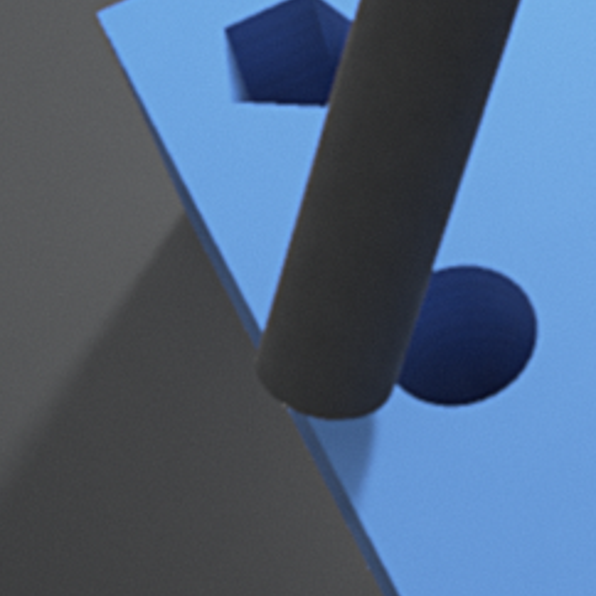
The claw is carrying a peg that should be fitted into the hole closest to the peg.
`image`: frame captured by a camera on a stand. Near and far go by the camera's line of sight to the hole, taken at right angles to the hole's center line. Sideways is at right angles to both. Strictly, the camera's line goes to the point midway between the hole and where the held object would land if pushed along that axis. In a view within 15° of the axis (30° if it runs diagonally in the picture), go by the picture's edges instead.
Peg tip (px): x=323, y=379
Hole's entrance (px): x=458, y=334
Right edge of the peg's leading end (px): x=381, y=380
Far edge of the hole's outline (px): x=435, y=269
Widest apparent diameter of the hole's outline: 161 px
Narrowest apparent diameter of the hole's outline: 139 px
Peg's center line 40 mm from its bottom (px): x=424, y=51
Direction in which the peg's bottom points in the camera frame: [-0.32, 0.85, 0.42]
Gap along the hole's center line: 4.9 mm
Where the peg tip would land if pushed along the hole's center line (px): x=331, y=401
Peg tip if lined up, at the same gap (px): x=452, y=311
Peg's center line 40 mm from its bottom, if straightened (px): x=239, y=166

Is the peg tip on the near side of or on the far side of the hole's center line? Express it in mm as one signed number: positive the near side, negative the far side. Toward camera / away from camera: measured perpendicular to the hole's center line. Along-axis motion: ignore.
2.4

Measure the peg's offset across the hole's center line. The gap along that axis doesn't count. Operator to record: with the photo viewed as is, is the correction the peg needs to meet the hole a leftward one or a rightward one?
Rightward

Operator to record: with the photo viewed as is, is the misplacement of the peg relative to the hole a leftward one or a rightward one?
Leftward

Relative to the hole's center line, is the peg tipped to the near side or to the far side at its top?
Far side

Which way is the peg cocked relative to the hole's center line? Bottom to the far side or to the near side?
Near side

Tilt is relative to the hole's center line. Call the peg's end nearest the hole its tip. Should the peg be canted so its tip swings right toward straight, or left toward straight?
Right
